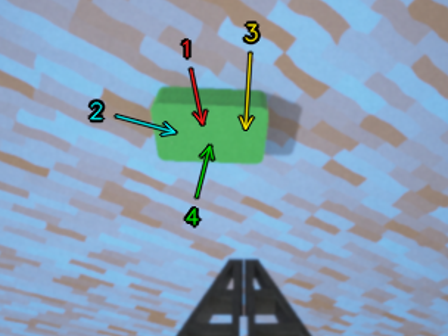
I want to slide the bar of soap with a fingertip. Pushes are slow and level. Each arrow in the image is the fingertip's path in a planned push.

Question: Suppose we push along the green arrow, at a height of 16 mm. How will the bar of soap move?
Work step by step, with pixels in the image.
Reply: The push goes from (196, 197) to (209, 146).
In the image, it goes mostly up.
The center of mass is at (211, 126).
The push's line passes through the center of mass.
Pushing up, through the center of mass, slides it with almost no turn.
Answer: It slides along with almost no turn.
